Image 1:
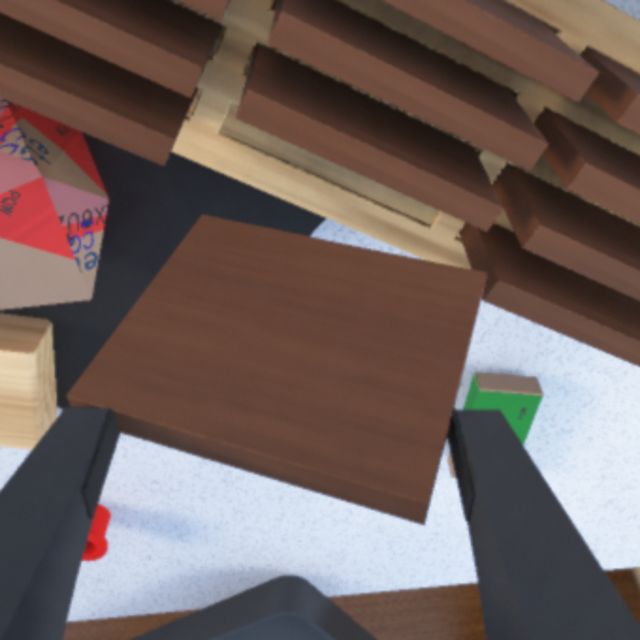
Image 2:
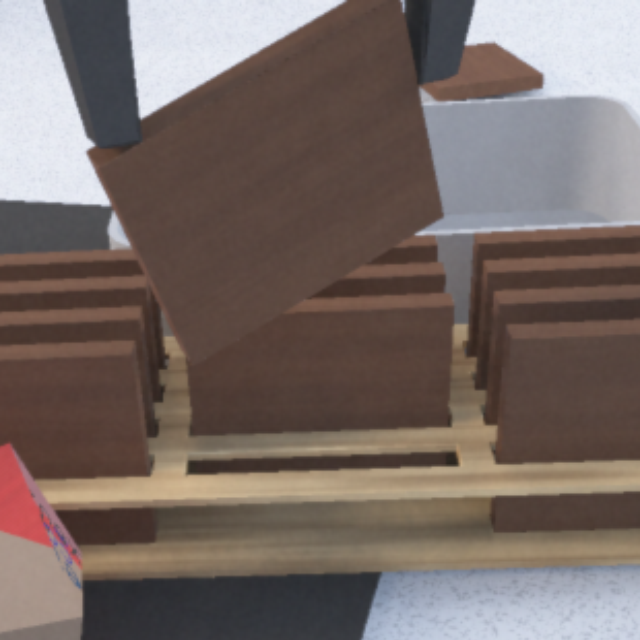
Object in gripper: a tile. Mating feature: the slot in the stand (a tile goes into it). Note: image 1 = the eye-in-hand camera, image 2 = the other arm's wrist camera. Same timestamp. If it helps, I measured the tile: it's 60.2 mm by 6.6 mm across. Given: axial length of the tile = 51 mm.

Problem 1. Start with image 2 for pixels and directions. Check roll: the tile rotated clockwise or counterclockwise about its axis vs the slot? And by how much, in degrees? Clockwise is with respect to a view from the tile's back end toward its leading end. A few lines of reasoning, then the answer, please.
Across its leading end, its midline runs from (186, 357) to (435, 210)
Matched to the slot, that would run from (173, 316) to (458, 248)
So it's rolled about 25° counterclockwise
Answer: Counterclockwise, 25 degrees

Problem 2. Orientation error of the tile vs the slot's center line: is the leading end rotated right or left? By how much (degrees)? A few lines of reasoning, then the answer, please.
Leading end at (312, 283)
50 mm back along its center line: (244, 77)
If it were straight, that would be at (306, 29)
The difference has a component of 61.5 px left
At about 5.66 px/mm, that's 61.5 / 5.66 = 10.9 mm
Its back end leans asin(10.9 / 50) = 13° that way, so its leading end points right
Answer: Right, 13 degrees

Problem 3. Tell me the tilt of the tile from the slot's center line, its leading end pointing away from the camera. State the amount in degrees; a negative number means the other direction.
+18
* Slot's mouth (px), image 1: (336, 169)
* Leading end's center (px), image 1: (336, 253)
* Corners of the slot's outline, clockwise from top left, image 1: (230, 104), (447, 202), (431, 228), (218, 133)
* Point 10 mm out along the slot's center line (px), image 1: (337, 186)
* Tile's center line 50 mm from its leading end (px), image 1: (238, 452)
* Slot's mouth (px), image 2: (321, 459)
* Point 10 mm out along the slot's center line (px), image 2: (320, 422)
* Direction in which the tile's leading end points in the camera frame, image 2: [0.29, 0.57, 0.77]
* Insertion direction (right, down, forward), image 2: [0.06, 0.81, 0.58]
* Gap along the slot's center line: 43.7 mm
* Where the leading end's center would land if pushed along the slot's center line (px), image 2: (316, 458)
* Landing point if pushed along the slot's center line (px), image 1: (332, 166)
